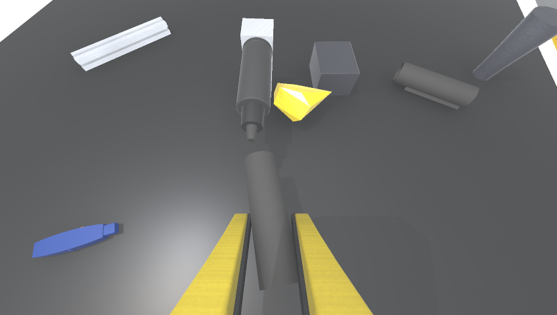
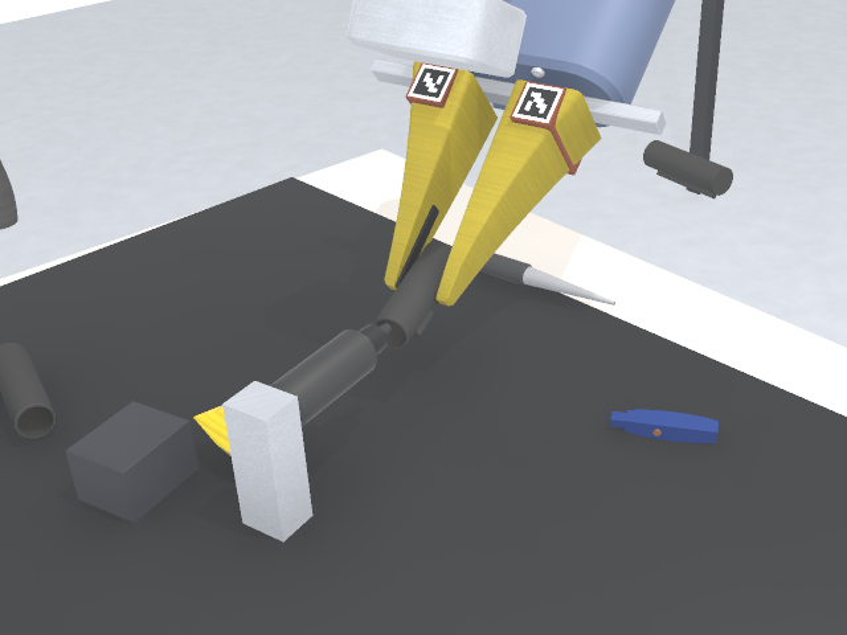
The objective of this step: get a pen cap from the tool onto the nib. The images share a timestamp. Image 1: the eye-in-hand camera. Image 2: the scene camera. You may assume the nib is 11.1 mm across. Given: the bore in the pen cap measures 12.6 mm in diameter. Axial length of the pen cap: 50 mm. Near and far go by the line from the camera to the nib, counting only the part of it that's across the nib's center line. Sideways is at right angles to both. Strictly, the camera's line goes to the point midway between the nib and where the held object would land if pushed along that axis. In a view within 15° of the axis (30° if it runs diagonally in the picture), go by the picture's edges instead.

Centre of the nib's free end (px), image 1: x=251, y=140
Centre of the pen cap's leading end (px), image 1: x=259, y=159
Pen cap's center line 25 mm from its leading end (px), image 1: x=268, y=211
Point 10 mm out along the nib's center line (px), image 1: x=249, y=160
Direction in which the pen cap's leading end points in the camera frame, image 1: [-0.18, -0.83, 0.53]
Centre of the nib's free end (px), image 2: x=387, y=327
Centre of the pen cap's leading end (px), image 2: x=390, y=333
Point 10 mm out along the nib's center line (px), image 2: x=403, y=315
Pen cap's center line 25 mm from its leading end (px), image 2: x=416, y=293
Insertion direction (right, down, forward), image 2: [-0.56, 0.44, -0.70]
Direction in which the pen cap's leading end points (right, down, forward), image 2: [-0.38, 0.59, -0.71]
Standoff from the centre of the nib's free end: 6.2 mm
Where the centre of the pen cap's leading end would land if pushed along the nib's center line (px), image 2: x=380, y=341
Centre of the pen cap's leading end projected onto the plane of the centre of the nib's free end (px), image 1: x=260, y=147
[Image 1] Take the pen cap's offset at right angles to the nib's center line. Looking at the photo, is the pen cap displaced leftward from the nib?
No
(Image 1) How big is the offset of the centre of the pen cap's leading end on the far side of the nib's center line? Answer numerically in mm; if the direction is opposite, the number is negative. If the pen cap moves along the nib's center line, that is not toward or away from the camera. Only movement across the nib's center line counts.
6.7
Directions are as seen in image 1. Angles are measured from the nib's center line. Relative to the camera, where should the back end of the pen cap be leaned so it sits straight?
Away from the camera
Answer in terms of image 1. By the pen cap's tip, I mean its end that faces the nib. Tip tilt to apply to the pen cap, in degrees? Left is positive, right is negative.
-10°
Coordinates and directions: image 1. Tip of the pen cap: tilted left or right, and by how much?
Left by 10°
